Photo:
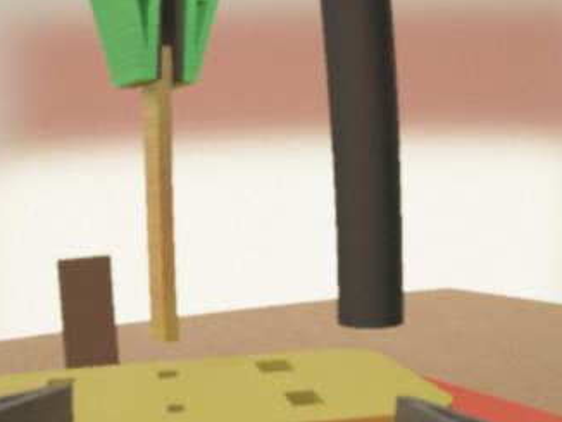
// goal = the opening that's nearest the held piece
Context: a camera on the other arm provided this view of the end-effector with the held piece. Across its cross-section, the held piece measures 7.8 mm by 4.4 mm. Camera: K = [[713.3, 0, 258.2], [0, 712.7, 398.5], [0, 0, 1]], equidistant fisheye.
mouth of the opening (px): (167, 374)
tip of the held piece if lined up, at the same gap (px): (165, 342)
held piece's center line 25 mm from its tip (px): (161, 248)
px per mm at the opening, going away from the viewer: 0.8
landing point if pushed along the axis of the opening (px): (167, 371)
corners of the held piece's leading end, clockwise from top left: (150, 339), (164, 337), (179, 340), (165, 343)

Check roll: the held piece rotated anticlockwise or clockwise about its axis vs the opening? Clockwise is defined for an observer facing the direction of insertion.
anticlockwise
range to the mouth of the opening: 19.4 cm

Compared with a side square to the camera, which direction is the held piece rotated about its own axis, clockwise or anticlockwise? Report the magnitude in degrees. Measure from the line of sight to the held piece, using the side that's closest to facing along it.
Can't tell exactly from this view: probably between 16° anticlockwise and 45° anticlockwise. A closer look or another angle would help.
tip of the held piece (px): (164, 340)
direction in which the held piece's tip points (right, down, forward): [0.02, 0.96, 0.27]

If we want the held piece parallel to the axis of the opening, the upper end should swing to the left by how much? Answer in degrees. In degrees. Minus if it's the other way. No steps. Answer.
1

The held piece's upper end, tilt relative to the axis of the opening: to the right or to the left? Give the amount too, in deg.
1° right

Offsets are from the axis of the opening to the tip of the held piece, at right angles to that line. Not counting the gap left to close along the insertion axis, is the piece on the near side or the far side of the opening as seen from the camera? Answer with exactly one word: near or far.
far

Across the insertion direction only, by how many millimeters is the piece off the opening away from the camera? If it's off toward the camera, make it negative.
+3.2 mm
